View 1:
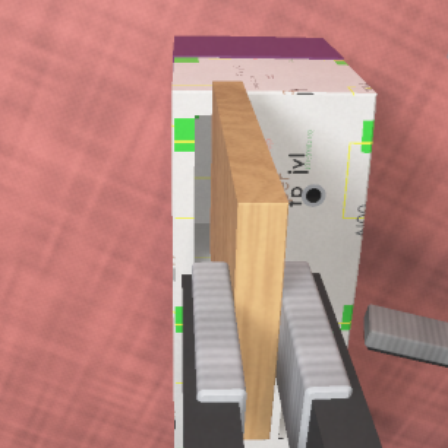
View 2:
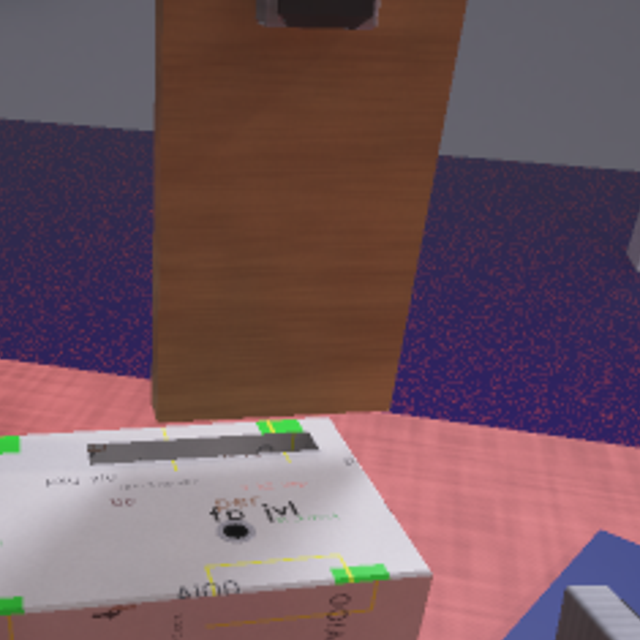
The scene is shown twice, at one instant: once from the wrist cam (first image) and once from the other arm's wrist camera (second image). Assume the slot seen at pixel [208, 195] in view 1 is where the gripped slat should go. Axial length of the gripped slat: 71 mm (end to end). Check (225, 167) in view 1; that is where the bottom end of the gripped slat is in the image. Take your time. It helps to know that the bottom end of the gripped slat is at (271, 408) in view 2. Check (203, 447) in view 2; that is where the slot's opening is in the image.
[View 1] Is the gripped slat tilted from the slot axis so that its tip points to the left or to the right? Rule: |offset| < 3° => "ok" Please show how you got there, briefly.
Tip at (225, 167)
50 mm back along its center line: (244, 268)
If it were straight, that would be at (240, 269)
The difference has a component of 3.7 px to the right
At about 5.85 px/mm, that's 3.7 / 5.85 = 0.6 mm
Its rear end leans asin(0.6 / 50) = 1° that way, so its tip points to the left
Answer: ok
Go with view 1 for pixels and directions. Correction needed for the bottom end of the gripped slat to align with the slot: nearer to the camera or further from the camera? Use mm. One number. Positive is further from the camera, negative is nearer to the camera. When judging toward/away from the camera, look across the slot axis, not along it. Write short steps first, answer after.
View 1: tip at (225, 167), slot at (208, 195)
View 2: tip at (271, 408), slot at (203, 447)
Let g be the gap along the axis, d the offset away from view 1's camera, and s the offset to the right in view 1
s ≈ 4.8 mm
In view 1 it looks -6.4 mm out along the axis: 0.39 g + 0.92 d - 0.03 s = -6.4
In view 2 it looks 7.4 mm out along the axis: 0.87 g - 0.16 d - 0.47 s = 7.4
Solving: g = 9.1 mm, d = -10.7 mm
Answer: 10.7
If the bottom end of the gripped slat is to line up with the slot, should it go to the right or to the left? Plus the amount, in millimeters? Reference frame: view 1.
4.8 mm left
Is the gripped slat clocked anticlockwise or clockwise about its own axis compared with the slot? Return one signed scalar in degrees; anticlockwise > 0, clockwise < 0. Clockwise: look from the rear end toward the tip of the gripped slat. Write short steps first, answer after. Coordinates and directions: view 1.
Across its tip, its midline runs from (211, 167) to (239, 167)
Matched to the slot, that would run from (211, 167) to (239, 167)
So it's rolled about 0°
Answer: 0
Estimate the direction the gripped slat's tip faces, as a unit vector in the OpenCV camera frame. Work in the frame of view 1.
[-0.01, -0.39, 0.92]
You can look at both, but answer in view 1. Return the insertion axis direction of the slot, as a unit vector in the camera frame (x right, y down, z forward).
[0.00, -0.39, 0.92]
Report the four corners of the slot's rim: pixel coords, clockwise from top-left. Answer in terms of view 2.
(86, 444), (308, 430), (320, 450), (89, 465)
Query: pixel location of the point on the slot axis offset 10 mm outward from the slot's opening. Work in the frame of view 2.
(205, 398)
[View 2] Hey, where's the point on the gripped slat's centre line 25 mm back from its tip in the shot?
(285, 269)
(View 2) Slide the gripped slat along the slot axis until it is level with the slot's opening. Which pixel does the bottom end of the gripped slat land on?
(267, 453)
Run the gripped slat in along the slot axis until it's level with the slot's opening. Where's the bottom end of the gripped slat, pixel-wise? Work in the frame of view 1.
(223, 154)
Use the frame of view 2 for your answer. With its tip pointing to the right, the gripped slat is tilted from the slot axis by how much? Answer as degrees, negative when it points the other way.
0
